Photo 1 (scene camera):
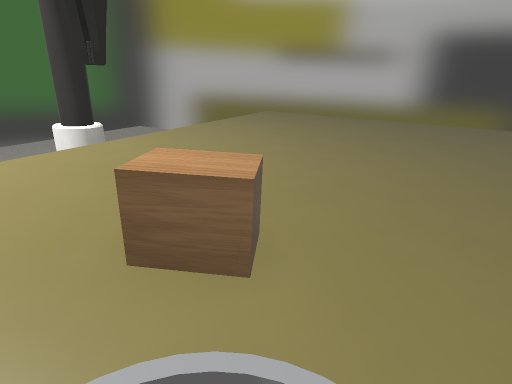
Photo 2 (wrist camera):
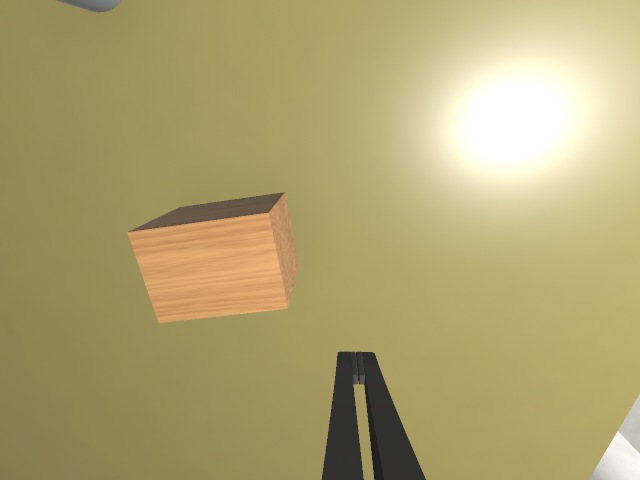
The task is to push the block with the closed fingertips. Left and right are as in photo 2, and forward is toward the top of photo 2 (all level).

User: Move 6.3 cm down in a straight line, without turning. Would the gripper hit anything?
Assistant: No
